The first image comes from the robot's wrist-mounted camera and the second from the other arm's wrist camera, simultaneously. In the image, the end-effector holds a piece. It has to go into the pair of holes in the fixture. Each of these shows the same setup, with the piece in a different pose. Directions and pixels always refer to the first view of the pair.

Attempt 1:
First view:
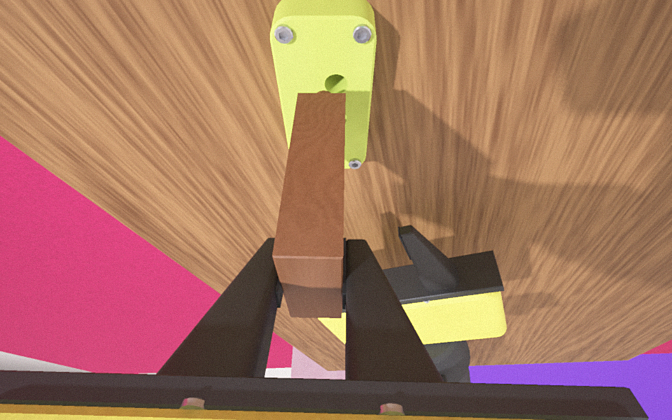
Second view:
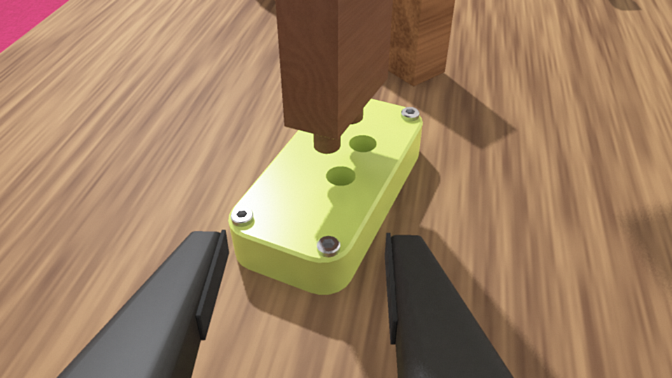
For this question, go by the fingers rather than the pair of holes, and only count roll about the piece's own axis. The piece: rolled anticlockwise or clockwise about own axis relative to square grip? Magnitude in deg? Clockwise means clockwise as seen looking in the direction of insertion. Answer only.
0 degrees
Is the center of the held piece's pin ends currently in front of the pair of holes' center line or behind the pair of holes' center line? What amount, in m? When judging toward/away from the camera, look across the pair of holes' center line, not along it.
0.0002 m behind
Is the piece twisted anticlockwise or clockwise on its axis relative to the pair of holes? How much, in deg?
0 degrees
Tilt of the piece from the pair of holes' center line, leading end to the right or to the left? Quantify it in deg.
1 degree right
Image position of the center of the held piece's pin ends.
(324, 117)
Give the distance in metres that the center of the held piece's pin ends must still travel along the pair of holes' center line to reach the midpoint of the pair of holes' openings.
0.0094 m

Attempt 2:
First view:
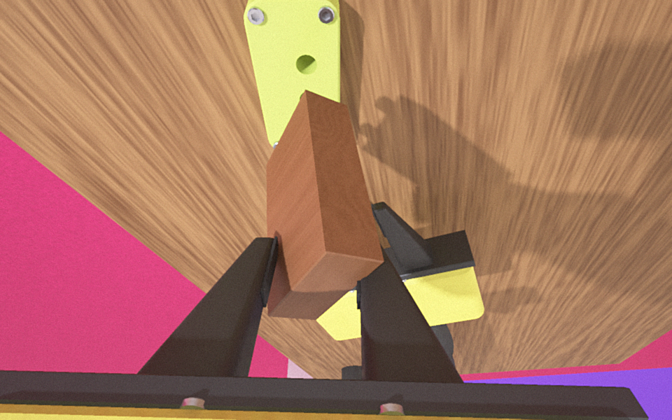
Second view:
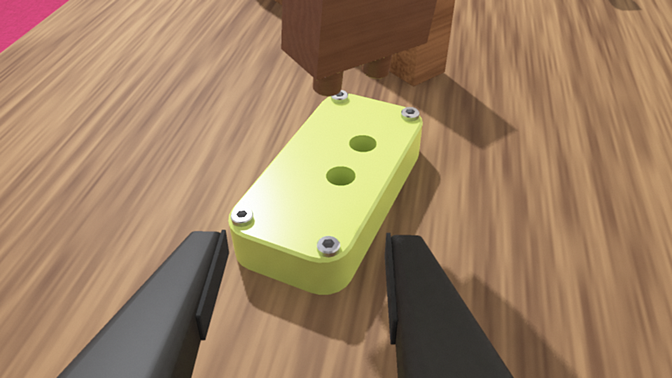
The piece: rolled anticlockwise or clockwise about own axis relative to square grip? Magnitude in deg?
29 degrees clockwise
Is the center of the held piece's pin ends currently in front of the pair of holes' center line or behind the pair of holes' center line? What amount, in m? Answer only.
0.0017 m in front
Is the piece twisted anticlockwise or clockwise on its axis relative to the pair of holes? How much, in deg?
29 degrees clockwise
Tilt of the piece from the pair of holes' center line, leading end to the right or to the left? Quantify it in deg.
6 degrees left
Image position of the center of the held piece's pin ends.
(302, 118)
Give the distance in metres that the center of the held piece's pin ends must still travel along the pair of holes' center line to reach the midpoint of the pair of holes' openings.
0.0282 m

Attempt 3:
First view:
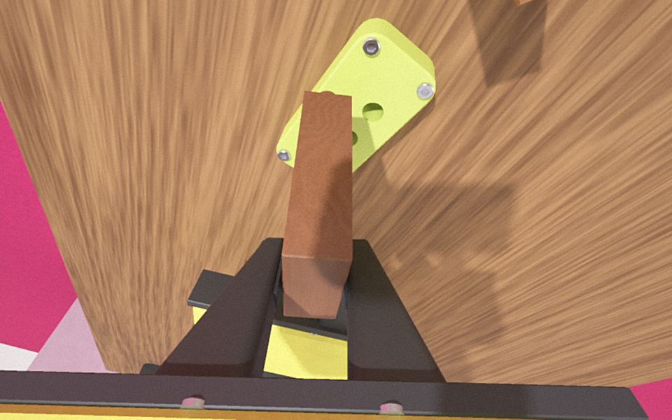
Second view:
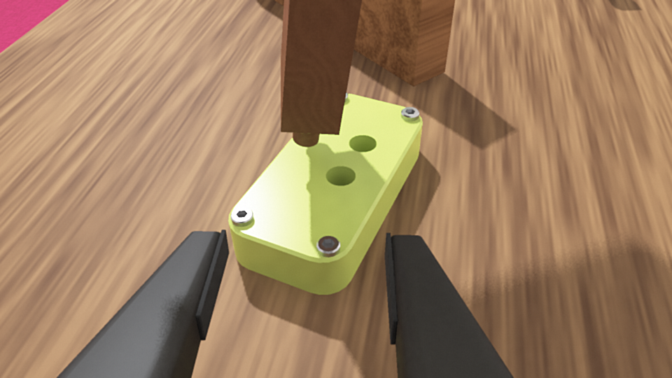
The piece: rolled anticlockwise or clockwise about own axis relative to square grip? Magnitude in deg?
6 degrees clockwise
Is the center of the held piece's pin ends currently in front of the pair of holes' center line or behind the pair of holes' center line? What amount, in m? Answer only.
0.0070 m in front
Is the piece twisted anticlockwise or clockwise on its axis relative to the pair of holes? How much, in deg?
29 degrees anticlockwise
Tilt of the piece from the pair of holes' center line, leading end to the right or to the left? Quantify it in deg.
8 degrees left
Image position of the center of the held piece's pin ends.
(325, 117)
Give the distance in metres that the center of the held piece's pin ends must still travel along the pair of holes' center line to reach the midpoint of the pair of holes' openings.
0.0103 m

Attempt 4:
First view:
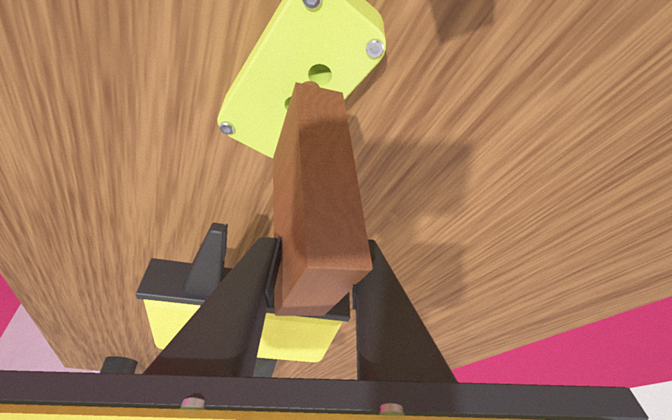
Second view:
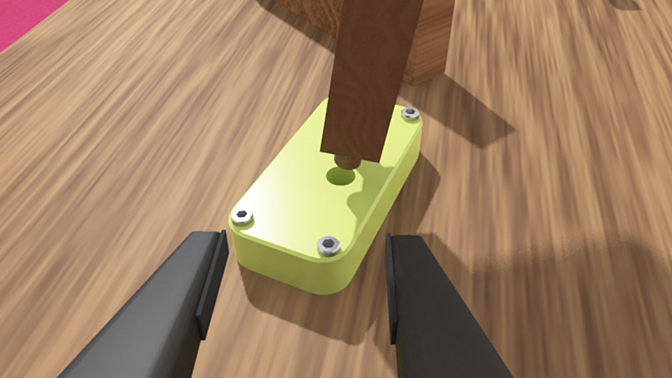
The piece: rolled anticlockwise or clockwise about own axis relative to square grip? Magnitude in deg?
20 degrees clockwise
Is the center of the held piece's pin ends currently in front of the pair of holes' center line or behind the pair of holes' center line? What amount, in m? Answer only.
0.0018 m behind
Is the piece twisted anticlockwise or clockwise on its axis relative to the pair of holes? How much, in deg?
18 degrees anticlockwise
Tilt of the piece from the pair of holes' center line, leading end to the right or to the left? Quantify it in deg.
8 degrees left
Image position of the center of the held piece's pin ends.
(303, 107)
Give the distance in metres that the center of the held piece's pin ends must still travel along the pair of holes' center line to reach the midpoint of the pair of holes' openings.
0.0084 m

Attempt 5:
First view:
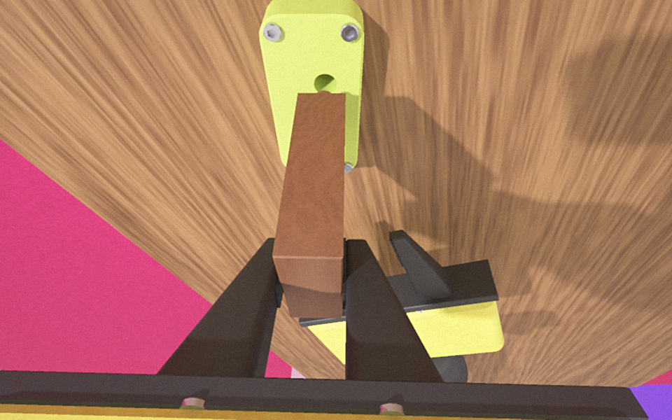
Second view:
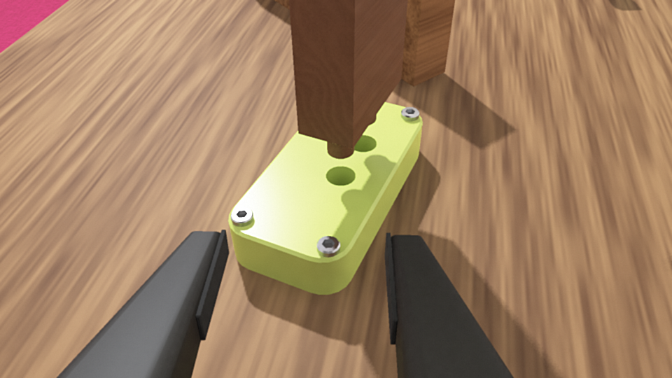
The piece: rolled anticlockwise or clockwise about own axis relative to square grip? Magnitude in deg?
0 degrees
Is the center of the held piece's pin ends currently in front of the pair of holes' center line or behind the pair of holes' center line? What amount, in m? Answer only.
0.0000 m
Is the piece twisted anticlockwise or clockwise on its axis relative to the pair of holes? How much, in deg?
0 degrees
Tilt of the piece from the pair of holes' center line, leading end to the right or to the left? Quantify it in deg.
0 degrees
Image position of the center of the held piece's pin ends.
(324, 117)
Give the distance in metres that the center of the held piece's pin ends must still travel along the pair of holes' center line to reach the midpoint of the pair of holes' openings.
0.0097 m
